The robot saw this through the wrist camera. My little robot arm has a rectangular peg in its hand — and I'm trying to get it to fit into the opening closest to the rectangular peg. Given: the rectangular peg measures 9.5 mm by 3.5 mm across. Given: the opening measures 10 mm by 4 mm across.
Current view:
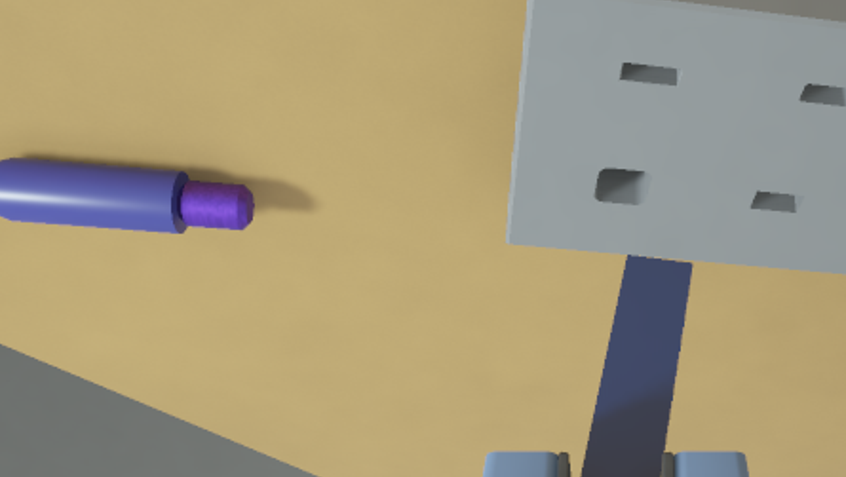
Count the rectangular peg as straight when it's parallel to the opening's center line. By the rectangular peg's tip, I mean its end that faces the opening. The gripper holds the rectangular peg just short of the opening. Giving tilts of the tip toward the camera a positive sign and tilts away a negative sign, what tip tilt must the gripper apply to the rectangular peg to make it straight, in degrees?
+7°

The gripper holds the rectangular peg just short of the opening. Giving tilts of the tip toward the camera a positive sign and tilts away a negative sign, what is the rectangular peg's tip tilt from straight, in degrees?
-7°

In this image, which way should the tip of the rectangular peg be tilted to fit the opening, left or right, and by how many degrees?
Left, 9 degrees

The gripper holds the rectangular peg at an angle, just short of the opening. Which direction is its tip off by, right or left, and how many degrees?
Right, 9 degrees

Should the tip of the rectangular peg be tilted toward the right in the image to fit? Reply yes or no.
no

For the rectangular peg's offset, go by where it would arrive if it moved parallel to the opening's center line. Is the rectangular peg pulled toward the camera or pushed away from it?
pulled

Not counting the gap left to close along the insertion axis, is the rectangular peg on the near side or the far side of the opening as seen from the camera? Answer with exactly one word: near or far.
near

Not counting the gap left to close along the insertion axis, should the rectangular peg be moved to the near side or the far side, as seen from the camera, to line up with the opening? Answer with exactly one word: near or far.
far

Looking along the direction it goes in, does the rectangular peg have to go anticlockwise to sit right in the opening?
No
